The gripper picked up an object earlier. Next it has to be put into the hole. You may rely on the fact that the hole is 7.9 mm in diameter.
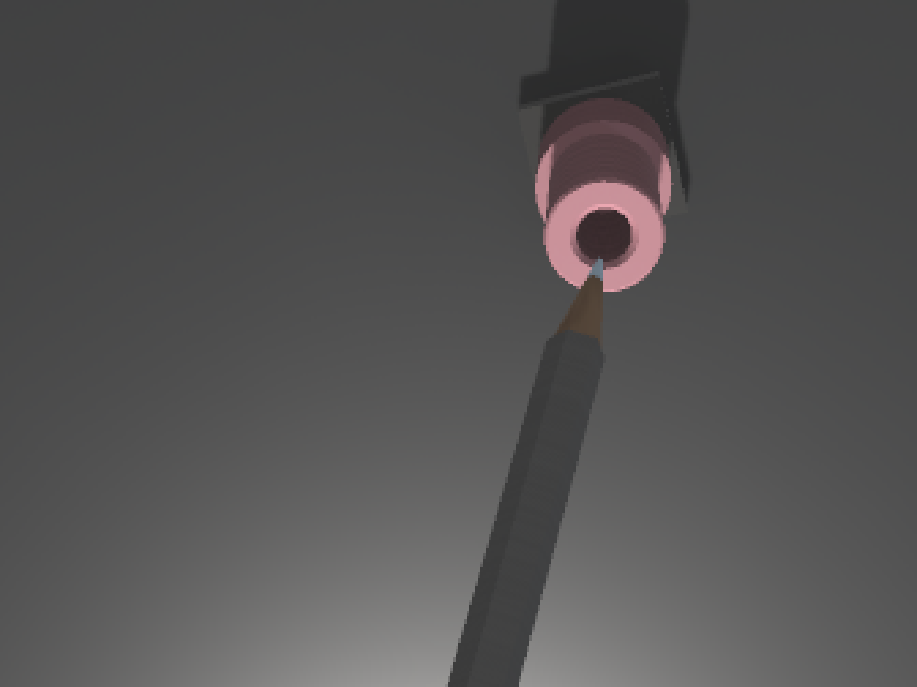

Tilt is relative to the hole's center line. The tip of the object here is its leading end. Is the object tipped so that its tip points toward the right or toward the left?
Its tip points toward the right.

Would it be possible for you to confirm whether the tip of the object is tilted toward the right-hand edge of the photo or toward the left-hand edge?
It is tilted toward the right-hand edge.

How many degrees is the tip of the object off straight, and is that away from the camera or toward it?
30°, toward the camera

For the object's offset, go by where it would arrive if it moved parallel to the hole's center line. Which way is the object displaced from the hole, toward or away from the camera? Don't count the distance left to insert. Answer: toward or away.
toward

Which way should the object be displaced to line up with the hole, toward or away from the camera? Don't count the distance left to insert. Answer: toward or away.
away
